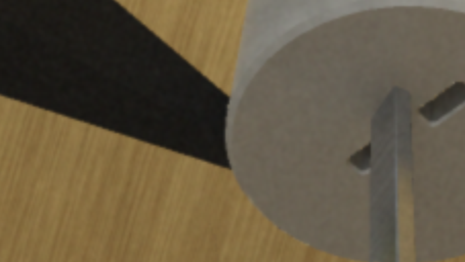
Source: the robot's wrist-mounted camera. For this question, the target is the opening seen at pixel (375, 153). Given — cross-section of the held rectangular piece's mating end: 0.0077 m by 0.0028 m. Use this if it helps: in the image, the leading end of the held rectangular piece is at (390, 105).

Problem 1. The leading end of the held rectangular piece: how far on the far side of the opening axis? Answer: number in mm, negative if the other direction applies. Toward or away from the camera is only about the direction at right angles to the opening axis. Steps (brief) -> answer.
Tip at (390, 105), opening at (375, 153)
Gap along the axis ≈ 0.1 mm
Pushed straight in, it lands at (390, 104)
Its miss has a component of 48.5 px nearer to the camera
Scale that way ≈ 5.06 px/mm
Offset = 48.5 / 5.06 = 9.6 mm
Answer: -9.6

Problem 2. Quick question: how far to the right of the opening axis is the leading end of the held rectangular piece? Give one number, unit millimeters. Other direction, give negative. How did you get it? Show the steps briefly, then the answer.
Tip at (390, 105), opening at (375, 153)
Gap along the axis ≈ 0.1 mm
Pushed straight in, it lands at (390, 104)
Its miss has a component of 14.9 px to the right
Scale that way ≈ 6.7 px/mm
Offset = 14.9 / 6.7 = 2.2 mm
Answer: 2.2

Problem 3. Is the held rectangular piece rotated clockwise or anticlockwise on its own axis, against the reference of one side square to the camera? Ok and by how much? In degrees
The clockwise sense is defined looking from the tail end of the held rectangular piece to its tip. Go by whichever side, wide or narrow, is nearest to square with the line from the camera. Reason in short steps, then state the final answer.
Across its tip, its midline runs from (381, 102) to (398, 108)
Square to the camera, that would run from (380, 105) to (399, 105)
So it's rolled about 29° clockwise
Answer: clockwise, 29°

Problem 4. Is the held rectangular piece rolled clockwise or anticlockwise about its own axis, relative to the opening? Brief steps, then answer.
Across its tip, its midline runs from (381, 102) to (398, 108)
Matched to the opening, that would run from (383, 100) to (396, 110)
So it's rolled about 20° anticlockwise
Answer: anticlockwise
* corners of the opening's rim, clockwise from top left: (346, 161), (388, 132), (404, 145), (362, 174)
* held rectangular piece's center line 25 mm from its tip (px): (391, 238)
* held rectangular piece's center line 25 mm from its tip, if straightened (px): (391, 238)
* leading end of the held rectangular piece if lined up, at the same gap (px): (375, 154)
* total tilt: 0°
